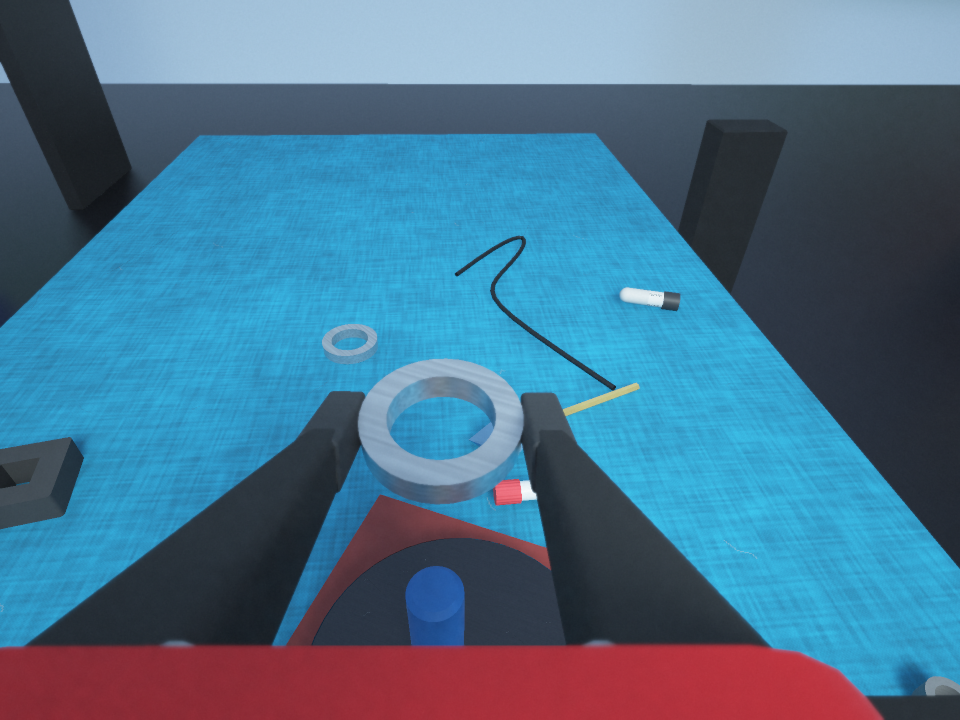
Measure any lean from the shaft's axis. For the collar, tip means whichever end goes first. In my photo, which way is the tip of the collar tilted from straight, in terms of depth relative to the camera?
Away from the camera
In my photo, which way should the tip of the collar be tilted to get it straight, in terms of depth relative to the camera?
Toward the camera
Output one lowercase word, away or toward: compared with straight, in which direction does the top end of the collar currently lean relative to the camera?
toward
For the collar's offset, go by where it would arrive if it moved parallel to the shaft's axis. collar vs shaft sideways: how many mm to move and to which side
3.9 mm, left
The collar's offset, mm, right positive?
3.9 mm
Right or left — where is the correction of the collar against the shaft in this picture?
Left
